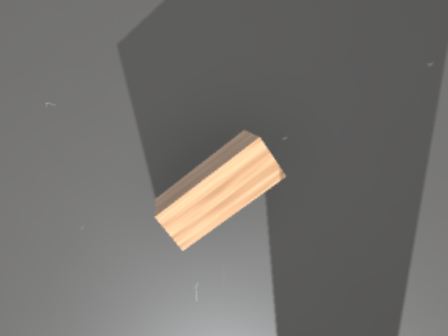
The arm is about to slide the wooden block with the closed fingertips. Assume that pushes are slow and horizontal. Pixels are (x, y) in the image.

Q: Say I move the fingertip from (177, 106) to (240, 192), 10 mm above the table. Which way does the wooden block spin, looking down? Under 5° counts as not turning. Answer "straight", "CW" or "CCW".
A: CW
